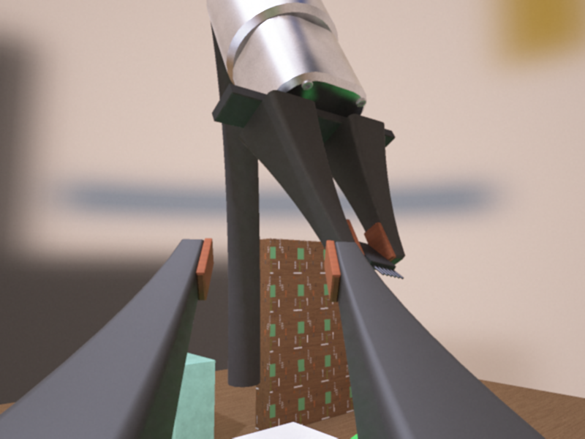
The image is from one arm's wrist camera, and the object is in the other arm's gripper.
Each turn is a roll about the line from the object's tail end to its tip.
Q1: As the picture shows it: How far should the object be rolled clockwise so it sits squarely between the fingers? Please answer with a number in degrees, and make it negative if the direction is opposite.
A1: -9
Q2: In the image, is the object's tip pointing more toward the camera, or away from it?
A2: Toward
